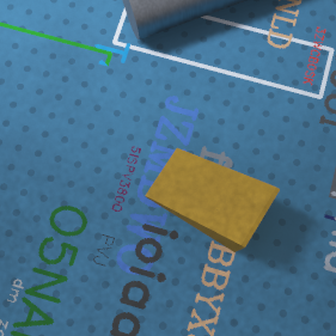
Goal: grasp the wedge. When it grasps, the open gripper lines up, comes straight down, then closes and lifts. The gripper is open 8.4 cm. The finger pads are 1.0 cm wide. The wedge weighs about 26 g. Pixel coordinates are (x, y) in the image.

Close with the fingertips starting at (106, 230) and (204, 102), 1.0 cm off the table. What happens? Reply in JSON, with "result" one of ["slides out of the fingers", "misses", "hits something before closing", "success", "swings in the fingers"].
{"result": "misses"}
